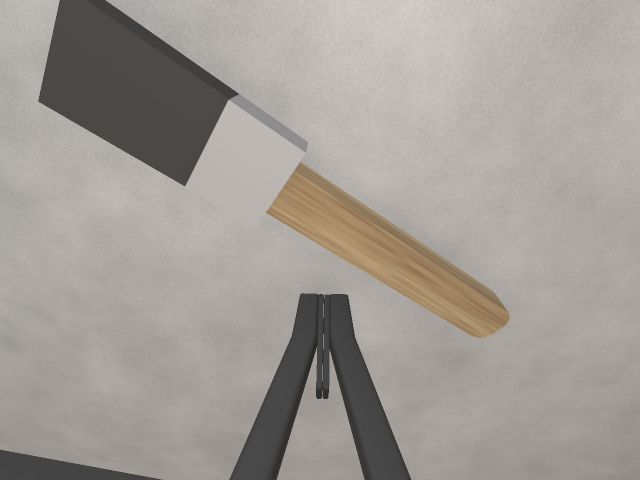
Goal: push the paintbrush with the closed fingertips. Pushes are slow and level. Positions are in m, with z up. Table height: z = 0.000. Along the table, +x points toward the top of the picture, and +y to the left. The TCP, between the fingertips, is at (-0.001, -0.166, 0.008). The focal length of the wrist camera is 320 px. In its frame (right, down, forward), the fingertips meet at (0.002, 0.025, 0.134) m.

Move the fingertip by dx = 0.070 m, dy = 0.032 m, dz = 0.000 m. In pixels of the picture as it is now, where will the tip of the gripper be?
(219, 125)

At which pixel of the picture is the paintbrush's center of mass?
(298, 196)

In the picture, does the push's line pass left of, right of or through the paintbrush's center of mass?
Left of it

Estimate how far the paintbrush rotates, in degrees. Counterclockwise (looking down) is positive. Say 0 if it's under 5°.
-9

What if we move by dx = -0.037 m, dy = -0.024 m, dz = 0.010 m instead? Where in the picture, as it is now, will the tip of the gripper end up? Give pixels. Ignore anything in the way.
(375, 379)

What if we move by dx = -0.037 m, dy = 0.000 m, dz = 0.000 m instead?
(323, 360)

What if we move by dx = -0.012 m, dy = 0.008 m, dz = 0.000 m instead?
(306, 321)
